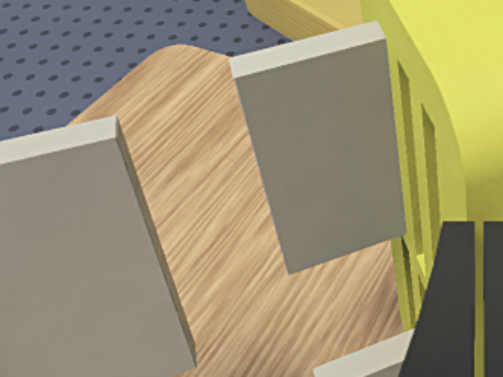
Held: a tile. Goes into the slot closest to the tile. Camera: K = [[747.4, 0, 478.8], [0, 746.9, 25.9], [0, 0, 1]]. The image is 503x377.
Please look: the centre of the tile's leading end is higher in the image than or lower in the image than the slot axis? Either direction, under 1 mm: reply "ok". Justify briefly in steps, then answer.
Leading end at [161, 253], slot at [413, 179]
Gap along the axis ≈ 40.3 mm
Pushed straight in, it lands at [412, 171]
Its miss has a component of 7.5 px toward the top of the picture
Scale that way ≈ 5.99 px/mm
Offset = 7.5 / 5.99 = 1.3 mm
=> higher
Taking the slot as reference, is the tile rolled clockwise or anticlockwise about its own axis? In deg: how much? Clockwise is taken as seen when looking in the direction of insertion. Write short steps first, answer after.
Across its leading end, its midline runs from [116, 125] to [196, 355]
Matched to the slot, that would run from [116, 137] to [195, 342]
So it's rolled about 6° anticlockwise
=> 6° anticlockwise
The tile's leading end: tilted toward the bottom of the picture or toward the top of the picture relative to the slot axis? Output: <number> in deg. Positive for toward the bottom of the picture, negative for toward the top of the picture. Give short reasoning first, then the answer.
Leading end at [161, 253]
20 mm back along its center line: [13, 295]
If it were straight, that would be at [14, 301]
The difference has a component of 6.0 px toward the top of the picture
At about 7.1 px/mm, that's 6.0 / 7.1 = 0.8 mm
Its back end leans asin(0.8 / 20) = 2° that way, so its leading end points toward the bottom of the picture
=> 2
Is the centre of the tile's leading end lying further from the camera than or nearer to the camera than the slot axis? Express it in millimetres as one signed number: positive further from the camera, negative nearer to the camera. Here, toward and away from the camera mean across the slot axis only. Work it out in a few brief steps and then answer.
Leading end at [161, 253], slot at [413, 179]
Gap along the axis ≈ 40.3 mm
Pushed straight in, it lands at [412, 171]
Its miss has a component of 1.5 px nearer to the camera
Scale that way ≈ 1.06 px/mm
Offset = 1.5 / 1.06 = 1.4 mm
=> -1.4
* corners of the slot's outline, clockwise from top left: [397, 57], [408, 79], [425, 278], [416, 256]
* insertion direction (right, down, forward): [0.92, -0.25, 0.31]
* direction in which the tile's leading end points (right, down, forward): [0.93, -0.21, 0.31]
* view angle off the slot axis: 80°
